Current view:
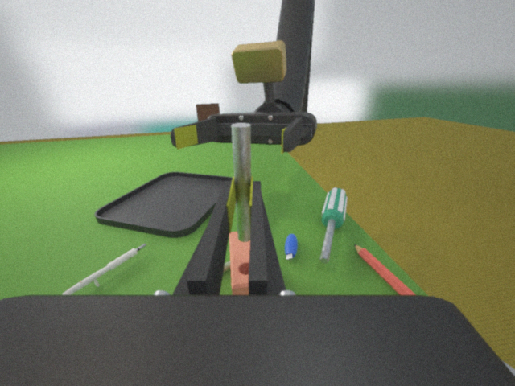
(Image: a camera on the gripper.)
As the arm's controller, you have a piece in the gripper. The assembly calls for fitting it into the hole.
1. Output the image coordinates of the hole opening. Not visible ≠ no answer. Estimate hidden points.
x=246, y=268
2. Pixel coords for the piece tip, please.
x=245, y=237
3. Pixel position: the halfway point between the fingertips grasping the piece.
x=243, y=188
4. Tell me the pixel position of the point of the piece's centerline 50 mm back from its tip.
x=242, y=173
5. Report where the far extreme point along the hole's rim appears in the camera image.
x=246, y=262
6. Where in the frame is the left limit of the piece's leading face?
x=237, y=237
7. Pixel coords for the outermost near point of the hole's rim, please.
x=246, y=274
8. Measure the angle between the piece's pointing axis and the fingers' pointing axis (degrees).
90.0°
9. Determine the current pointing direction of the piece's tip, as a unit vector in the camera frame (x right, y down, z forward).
[0.00, 0.87, 0.49]
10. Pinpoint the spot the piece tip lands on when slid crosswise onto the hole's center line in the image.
x=244, y=242
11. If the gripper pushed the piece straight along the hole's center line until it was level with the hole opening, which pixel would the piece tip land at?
x=246, y=262
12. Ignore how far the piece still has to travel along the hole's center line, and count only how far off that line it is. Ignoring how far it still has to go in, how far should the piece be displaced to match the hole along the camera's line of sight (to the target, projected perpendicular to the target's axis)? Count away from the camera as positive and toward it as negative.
-5.2 mm
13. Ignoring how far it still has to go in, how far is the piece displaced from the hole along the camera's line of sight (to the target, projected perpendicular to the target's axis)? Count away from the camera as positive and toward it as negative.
+5.2 mm
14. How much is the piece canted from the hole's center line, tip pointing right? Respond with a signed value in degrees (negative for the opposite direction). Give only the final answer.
-1.4
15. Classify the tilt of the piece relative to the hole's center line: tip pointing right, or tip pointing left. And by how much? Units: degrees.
Left, 1.4°
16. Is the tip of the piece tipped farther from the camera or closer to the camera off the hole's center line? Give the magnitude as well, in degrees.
Farther, 3.0°
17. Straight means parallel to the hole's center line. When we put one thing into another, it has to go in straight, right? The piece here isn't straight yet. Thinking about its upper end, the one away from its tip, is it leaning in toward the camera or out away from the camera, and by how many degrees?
In toward the camera, 3.0 degrees.
